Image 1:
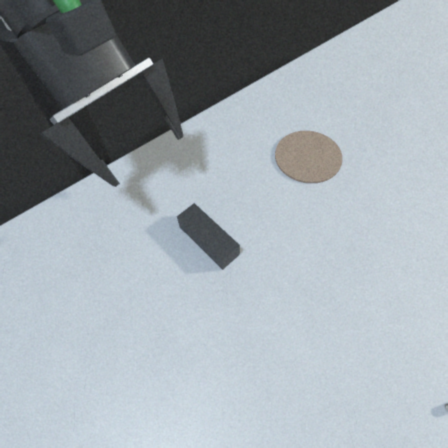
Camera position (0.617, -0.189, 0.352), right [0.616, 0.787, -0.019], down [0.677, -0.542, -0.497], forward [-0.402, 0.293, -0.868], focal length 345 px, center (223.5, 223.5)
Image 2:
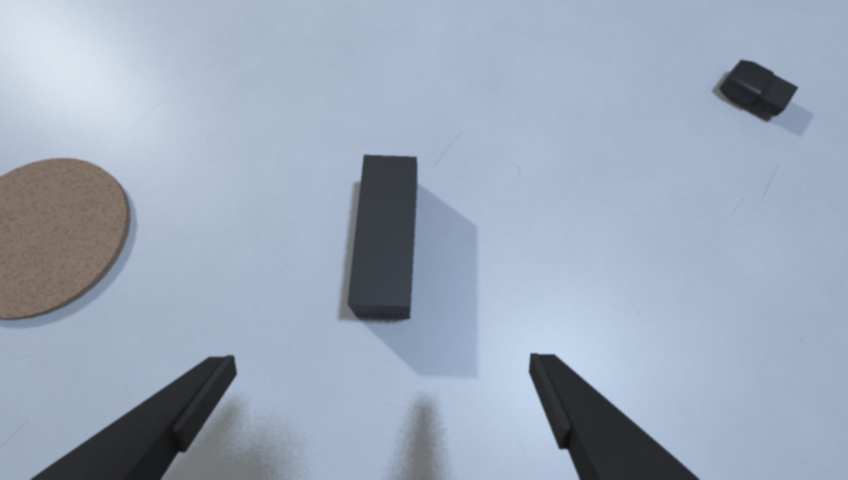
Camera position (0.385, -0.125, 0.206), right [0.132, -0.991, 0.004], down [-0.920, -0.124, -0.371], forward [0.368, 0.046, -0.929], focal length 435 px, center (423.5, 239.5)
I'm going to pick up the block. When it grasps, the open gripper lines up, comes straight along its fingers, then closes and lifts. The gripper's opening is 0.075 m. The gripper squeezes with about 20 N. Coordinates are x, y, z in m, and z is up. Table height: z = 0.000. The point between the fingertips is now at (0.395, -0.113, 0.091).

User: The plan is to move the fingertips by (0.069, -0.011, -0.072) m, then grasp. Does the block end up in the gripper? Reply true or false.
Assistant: false
